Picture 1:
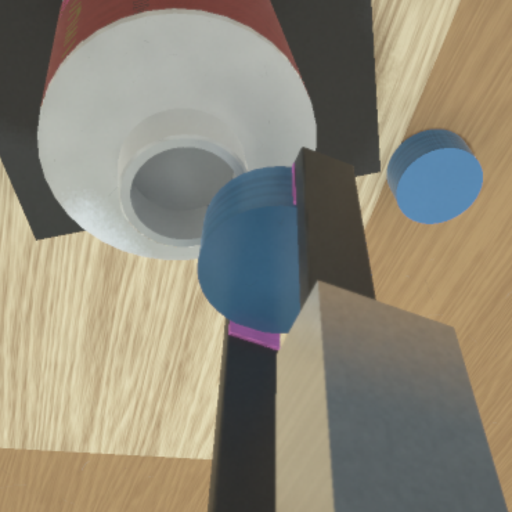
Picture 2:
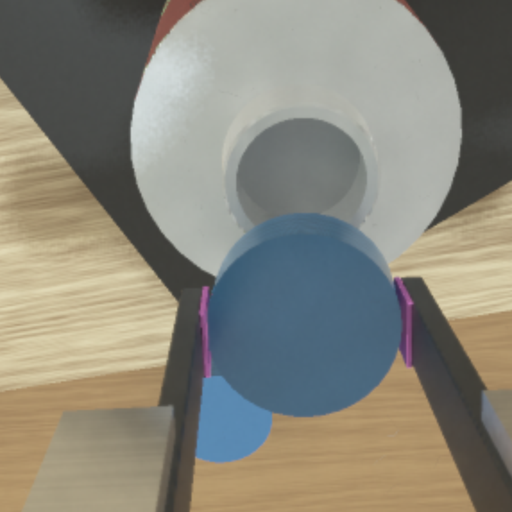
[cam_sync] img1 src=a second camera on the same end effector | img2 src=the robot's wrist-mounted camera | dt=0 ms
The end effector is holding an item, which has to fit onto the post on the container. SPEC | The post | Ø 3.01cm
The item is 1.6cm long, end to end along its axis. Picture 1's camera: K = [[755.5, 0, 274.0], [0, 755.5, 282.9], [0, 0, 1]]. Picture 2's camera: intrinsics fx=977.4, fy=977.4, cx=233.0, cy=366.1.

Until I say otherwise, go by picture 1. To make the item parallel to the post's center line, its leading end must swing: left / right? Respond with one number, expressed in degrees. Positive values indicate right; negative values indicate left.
-9

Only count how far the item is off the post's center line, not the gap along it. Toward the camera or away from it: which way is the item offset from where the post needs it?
Away

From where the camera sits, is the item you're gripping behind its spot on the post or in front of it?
Behind

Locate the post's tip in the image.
(185, 195)

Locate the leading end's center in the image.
(279, 231)

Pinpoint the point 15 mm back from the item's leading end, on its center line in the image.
(279, 272)

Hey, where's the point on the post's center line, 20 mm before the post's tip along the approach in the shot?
(191, 248)

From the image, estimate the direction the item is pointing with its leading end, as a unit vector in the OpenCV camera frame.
[0.02, -0.64, 0.77]

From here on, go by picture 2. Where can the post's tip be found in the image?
(301, 182)

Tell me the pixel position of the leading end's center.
(303, 301)

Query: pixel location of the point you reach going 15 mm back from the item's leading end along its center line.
(303, 327)

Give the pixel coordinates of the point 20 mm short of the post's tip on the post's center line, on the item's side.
(308, 224)

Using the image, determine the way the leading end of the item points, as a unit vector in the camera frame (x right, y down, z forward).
[0.07, -0.39, 0.92]

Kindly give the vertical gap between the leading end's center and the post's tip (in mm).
4 mm

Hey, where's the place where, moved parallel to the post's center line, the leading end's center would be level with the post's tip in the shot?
(302, 290)

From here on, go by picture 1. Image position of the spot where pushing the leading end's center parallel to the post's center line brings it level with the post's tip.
(277, 220)
